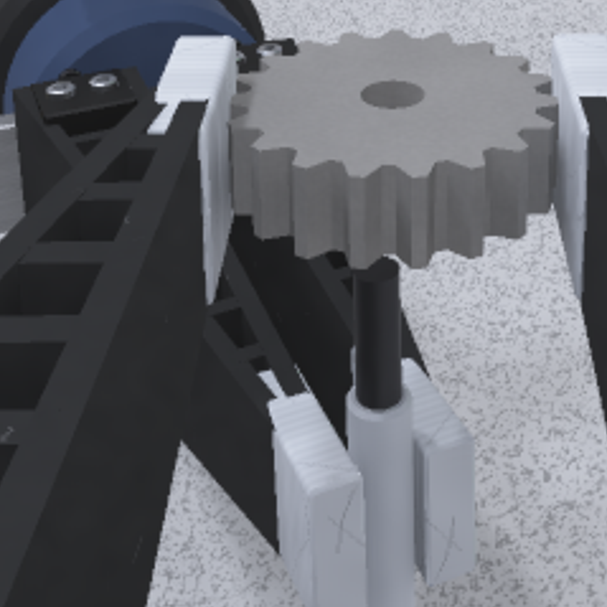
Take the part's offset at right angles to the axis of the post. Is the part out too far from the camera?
Yes

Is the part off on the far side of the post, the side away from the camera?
Yes

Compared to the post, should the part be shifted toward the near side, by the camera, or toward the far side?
Toward the near side, 1.0 mm.

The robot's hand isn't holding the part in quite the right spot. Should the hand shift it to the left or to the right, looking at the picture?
It should shift it to the left.

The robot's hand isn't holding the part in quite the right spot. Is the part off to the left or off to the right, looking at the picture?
It's off to the right.

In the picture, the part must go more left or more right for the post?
More left
